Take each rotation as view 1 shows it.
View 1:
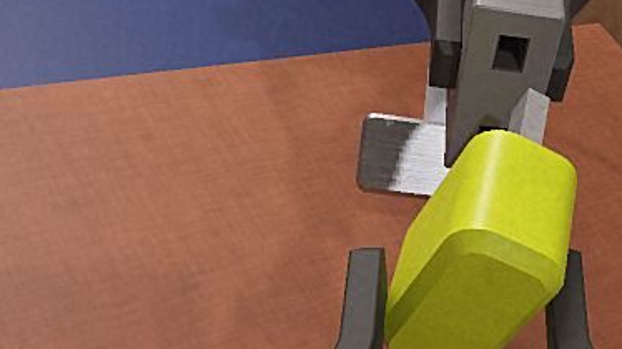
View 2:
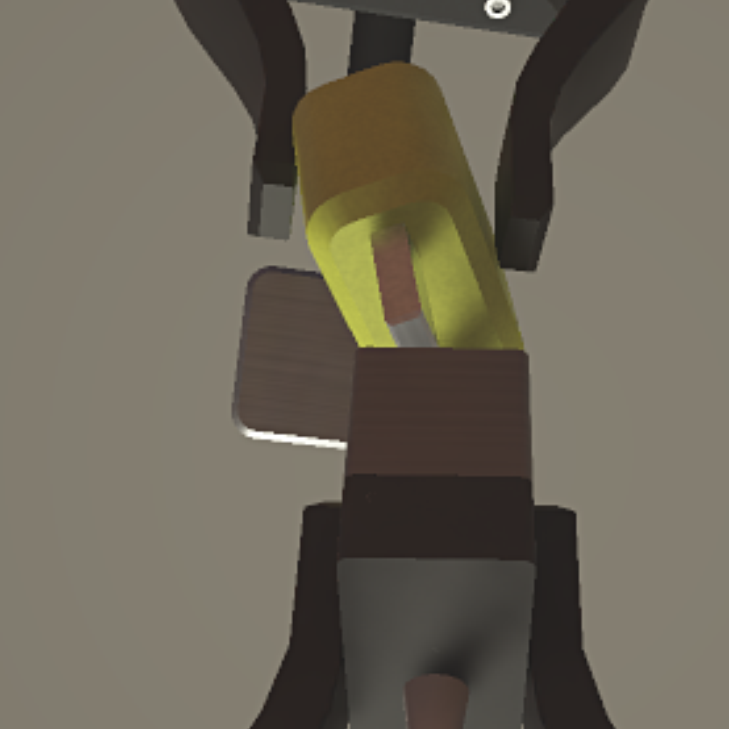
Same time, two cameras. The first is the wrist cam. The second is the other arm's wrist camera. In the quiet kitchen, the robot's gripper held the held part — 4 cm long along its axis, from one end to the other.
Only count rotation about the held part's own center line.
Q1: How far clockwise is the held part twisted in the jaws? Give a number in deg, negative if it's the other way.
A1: +26
